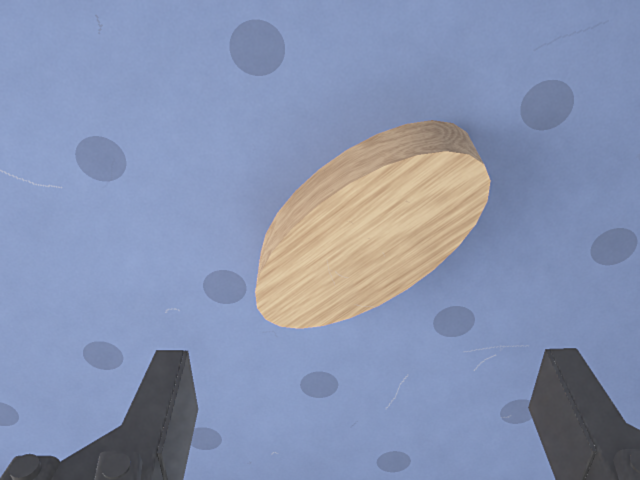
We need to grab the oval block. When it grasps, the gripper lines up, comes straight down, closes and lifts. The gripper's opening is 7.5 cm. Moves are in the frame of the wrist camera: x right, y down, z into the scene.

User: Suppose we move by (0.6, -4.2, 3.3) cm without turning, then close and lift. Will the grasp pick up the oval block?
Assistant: Yes.

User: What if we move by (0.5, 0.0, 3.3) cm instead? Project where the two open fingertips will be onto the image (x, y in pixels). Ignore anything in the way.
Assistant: (237, 351) and (510, 350)

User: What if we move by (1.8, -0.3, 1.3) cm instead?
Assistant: (278, 354) and (588, 353)

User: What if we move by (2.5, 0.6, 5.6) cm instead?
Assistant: (312, 356) and (550, 355)

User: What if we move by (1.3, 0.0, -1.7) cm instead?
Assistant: (244, 402) and (638, 400)

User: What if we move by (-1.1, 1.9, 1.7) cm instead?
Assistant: (163, 441) and (465, 439)
